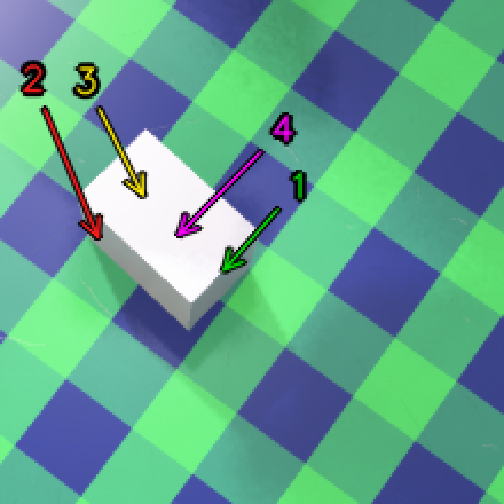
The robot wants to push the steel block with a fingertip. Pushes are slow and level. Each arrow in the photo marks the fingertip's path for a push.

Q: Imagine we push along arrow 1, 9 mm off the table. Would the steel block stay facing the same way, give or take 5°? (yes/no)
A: no
